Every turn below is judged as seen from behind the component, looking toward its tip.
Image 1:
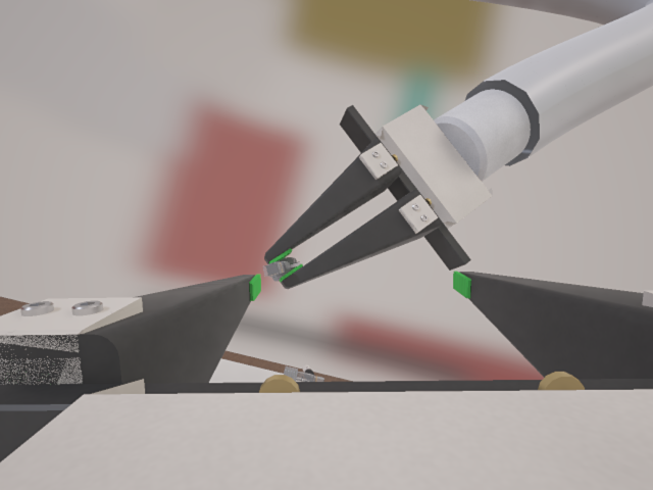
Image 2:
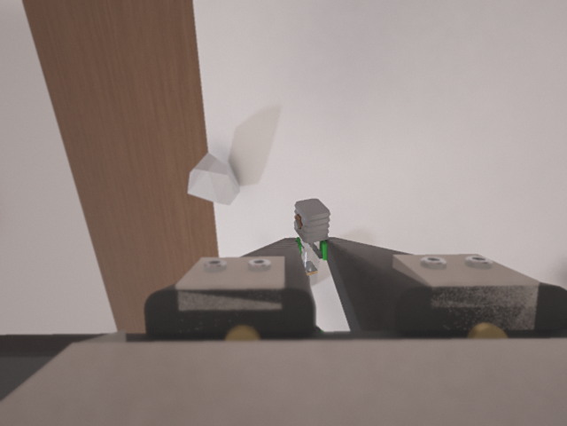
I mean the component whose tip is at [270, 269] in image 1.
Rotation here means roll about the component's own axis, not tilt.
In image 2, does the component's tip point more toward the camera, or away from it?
away
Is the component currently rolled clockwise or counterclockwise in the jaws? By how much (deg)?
counterclockwise, 20.3°
